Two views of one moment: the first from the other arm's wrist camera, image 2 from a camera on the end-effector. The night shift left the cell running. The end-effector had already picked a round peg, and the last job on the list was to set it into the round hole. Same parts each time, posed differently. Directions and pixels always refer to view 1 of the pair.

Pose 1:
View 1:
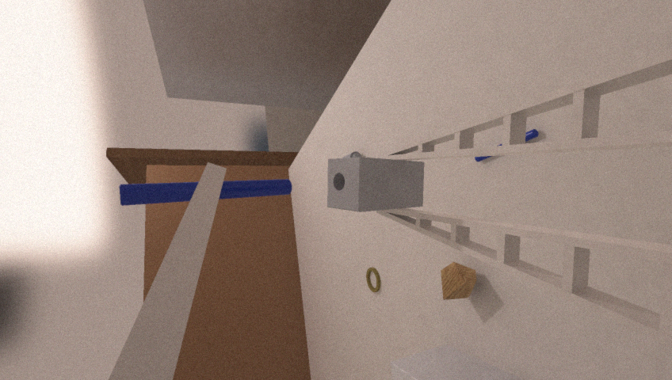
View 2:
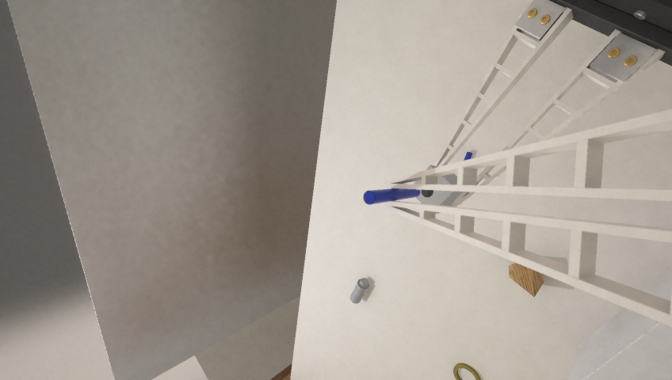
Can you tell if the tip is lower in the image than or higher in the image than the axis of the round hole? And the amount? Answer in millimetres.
2.1 mm lower
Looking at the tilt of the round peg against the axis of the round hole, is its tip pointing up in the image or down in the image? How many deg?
2° up
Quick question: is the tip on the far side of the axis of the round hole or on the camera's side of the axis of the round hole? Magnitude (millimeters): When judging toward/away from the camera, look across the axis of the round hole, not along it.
0.9 mm to the camera's side
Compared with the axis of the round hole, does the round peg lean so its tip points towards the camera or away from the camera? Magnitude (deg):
3° towards

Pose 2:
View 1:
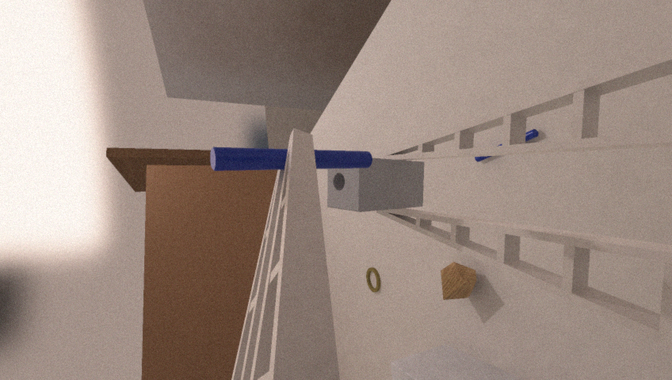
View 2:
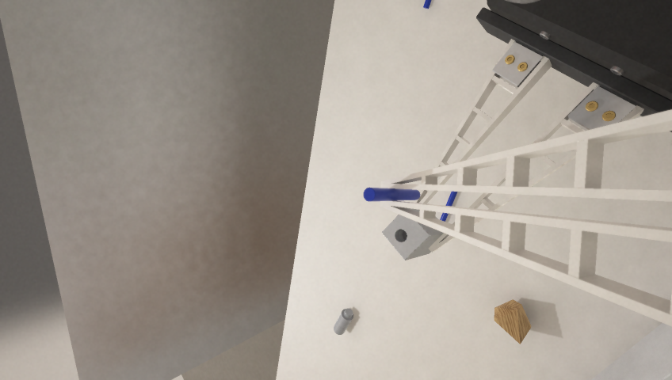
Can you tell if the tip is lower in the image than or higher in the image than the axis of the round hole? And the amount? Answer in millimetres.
9.2 mm higher
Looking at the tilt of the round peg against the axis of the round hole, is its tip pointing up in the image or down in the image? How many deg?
3° up
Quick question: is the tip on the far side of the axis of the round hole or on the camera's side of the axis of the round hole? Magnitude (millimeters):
25.6 mm to the camera's side
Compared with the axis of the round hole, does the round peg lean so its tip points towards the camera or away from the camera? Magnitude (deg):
3° towards
